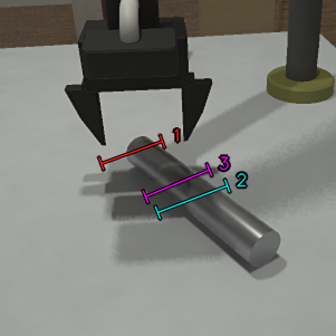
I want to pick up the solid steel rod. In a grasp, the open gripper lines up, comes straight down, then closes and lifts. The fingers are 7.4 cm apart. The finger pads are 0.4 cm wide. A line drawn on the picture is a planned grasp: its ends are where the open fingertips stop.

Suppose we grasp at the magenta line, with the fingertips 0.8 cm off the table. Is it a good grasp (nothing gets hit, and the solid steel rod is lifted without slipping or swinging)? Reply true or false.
false
